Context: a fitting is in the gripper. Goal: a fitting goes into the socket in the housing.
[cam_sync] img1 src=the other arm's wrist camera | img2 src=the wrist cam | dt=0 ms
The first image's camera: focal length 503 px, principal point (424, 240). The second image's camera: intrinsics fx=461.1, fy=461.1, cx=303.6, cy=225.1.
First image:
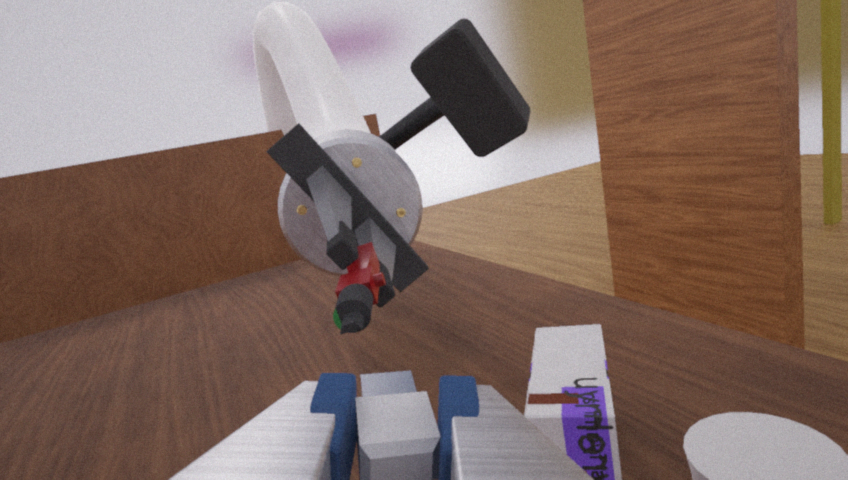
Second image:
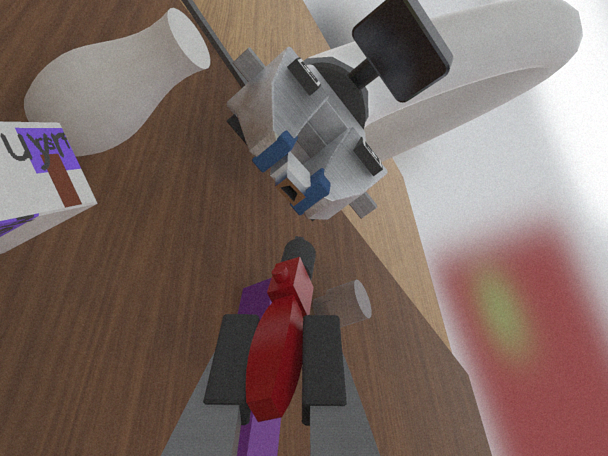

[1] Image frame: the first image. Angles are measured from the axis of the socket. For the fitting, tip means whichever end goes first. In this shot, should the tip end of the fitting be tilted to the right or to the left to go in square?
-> It should be tilted to the right.
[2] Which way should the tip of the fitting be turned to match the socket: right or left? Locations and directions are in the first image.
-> Right
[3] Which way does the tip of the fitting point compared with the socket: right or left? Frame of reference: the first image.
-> Left
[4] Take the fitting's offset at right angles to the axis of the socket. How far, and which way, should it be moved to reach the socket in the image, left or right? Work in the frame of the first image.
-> 6 mm right
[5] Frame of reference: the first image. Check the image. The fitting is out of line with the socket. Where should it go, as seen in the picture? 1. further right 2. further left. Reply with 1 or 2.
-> 1
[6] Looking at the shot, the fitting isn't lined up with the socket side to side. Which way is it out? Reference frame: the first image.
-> Left
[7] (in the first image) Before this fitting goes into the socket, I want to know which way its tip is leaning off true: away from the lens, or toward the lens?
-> Toward the lens
